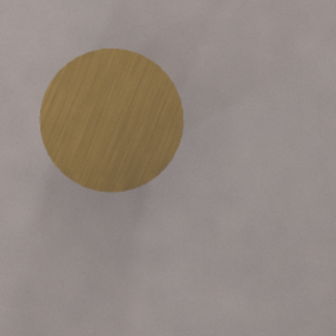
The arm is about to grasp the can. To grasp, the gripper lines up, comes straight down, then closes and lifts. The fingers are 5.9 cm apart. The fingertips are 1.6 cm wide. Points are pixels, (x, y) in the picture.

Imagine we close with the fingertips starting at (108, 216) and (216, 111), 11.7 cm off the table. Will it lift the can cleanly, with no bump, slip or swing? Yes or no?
No
